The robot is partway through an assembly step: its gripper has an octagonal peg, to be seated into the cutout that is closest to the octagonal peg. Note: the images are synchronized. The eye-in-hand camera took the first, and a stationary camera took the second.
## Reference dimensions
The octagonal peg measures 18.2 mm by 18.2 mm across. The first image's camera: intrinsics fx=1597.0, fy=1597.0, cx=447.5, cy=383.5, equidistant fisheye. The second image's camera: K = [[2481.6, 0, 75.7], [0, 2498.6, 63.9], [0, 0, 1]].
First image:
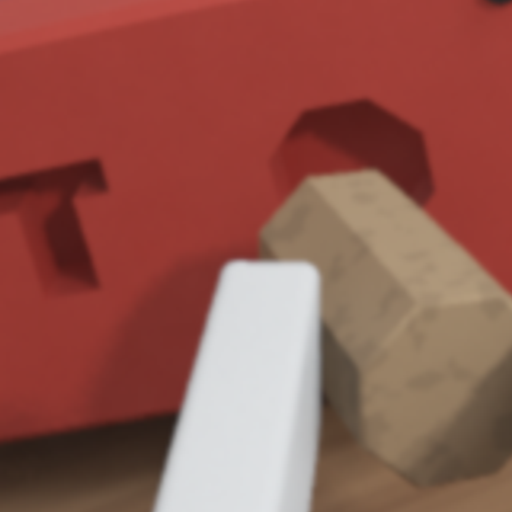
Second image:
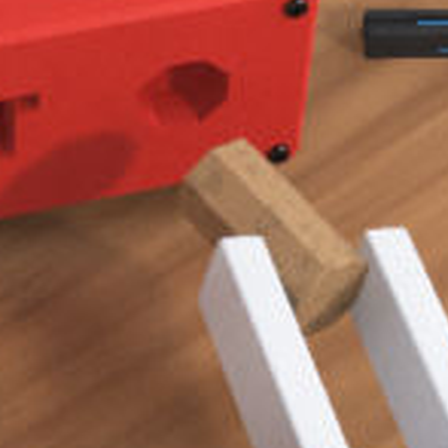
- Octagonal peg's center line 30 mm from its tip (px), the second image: (314, 281)
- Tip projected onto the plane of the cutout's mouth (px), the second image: (182, 94)
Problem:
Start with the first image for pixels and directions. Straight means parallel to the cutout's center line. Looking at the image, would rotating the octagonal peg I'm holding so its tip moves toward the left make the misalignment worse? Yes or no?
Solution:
Yes
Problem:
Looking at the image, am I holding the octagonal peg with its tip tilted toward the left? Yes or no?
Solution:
Yes
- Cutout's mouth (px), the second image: (182, 95)
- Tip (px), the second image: (215, 177)
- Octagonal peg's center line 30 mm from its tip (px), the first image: (440, 370)
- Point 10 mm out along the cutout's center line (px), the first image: (347, 210)
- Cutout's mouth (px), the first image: (352, 176)
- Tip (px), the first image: (341, 254)
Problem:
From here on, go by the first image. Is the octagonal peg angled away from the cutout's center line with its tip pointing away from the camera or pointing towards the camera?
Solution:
Away
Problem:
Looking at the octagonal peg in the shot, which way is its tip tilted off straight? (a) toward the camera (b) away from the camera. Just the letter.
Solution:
b
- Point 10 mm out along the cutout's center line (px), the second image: (197, 133)
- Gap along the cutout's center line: 22 mm
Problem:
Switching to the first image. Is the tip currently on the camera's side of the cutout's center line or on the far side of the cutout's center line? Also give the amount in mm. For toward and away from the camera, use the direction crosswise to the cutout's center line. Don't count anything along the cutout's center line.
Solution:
0 mm
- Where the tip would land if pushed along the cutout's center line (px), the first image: (351, 174)
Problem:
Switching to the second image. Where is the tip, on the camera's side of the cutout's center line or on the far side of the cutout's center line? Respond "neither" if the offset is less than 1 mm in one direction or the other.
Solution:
neither
